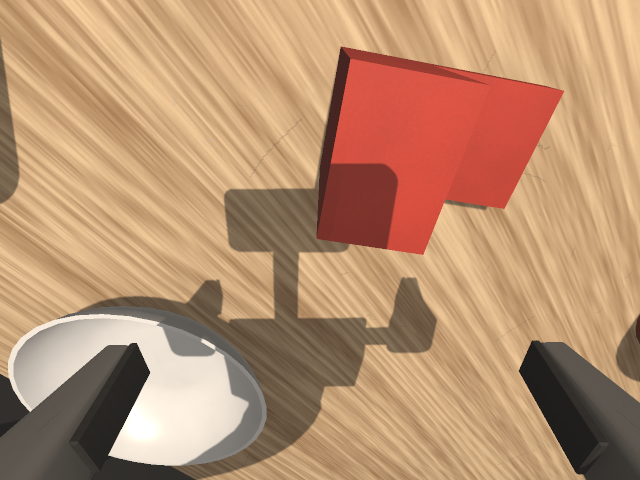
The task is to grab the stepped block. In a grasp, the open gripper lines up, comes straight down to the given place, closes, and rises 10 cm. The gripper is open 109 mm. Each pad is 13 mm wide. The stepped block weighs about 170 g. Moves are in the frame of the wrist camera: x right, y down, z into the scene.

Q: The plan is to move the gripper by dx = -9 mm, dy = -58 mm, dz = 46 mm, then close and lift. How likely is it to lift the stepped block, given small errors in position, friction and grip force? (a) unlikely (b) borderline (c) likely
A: c

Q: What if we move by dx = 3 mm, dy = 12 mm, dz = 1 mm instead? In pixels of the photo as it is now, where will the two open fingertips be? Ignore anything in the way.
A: [157, 397] and [531, 396]
